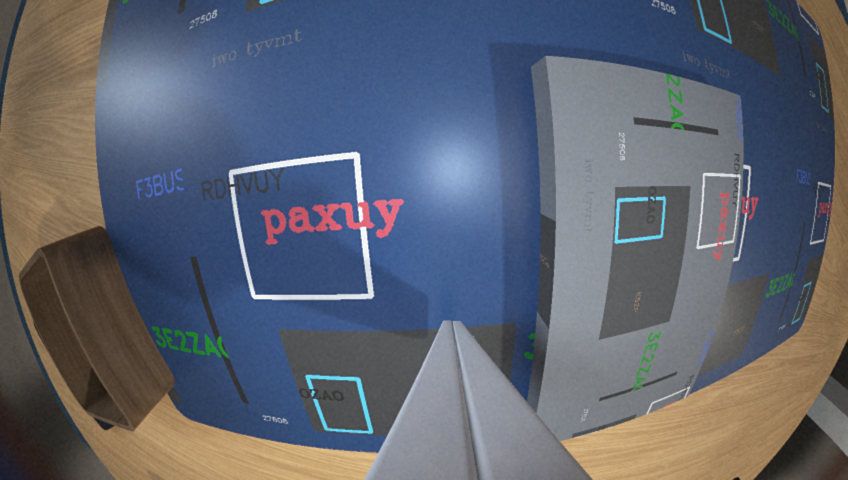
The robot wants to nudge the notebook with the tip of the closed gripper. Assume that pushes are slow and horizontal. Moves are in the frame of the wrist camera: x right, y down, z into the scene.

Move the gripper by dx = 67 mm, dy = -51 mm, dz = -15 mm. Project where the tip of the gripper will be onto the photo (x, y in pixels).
(647, 189)

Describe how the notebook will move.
It slides, and turns clockwise by about 25° (seen from above).

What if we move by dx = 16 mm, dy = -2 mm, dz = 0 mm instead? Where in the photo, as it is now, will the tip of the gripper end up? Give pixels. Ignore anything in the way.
(496, 334)

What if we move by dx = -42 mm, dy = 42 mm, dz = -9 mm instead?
(330, 451)

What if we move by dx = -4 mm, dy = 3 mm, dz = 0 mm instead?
(437, 350)

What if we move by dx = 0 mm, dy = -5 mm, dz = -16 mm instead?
(456, 342)
